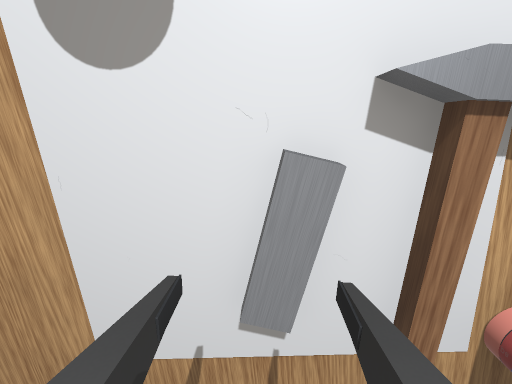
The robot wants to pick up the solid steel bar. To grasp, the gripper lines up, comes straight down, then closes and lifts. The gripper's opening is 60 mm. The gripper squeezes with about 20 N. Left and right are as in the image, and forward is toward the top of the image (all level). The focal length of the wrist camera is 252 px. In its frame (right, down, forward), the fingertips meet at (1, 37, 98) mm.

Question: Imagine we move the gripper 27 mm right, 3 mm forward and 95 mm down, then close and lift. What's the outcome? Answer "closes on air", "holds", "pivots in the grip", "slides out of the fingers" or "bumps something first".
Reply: pivots in the grip

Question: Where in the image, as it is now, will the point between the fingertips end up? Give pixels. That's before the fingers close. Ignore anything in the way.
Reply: (297, 203)
